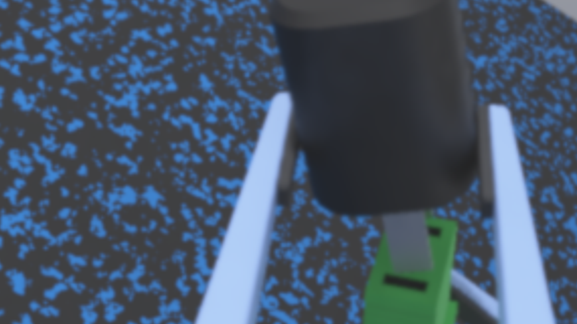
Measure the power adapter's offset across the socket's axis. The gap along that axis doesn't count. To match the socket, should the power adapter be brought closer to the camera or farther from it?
Closer
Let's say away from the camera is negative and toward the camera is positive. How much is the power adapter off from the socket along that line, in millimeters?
-1.6 mm
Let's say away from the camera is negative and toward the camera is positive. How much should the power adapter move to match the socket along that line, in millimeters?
+1.6 mm
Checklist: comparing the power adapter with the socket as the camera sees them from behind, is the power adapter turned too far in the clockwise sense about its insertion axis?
No
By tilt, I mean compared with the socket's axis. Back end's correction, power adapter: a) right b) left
a
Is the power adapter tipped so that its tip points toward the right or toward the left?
Its tip points toward the right.
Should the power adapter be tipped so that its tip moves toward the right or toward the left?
Its tip should move toward the left.
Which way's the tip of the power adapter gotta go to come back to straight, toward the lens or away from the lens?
Away
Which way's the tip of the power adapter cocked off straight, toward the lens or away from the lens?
Toward
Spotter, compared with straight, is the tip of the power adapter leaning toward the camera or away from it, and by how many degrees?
Toward the camera, 2°
